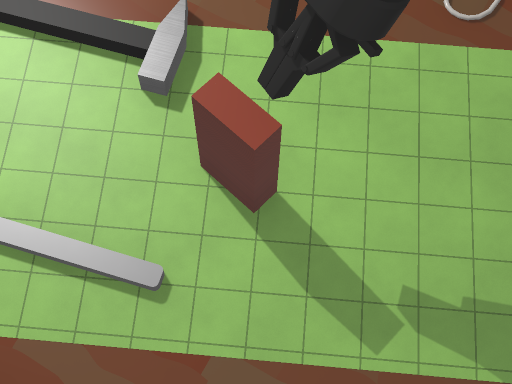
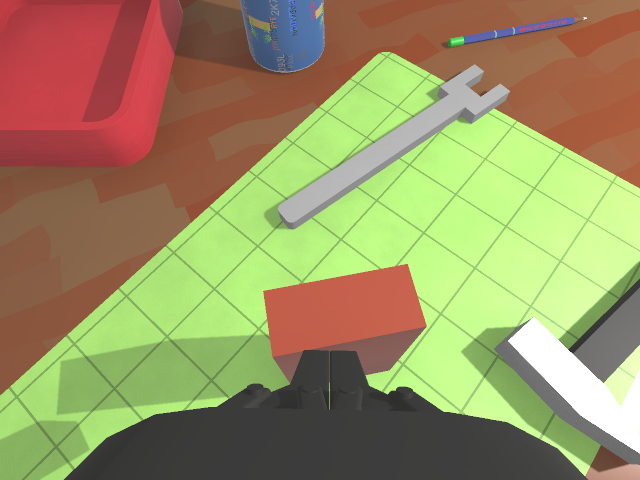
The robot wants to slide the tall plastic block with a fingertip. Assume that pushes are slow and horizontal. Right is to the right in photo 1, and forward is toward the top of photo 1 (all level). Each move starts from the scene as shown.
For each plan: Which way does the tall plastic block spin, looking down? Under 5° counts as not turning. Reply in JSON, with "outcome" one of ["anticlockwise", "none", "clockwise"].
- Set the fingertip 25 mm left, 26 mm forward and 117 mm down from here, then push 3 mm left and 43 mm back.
{"outcome": "anticlockwise"}
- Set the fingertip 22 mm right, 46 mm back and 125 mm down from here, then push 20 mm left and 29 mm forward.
{"outcome": "anticlockwise"}
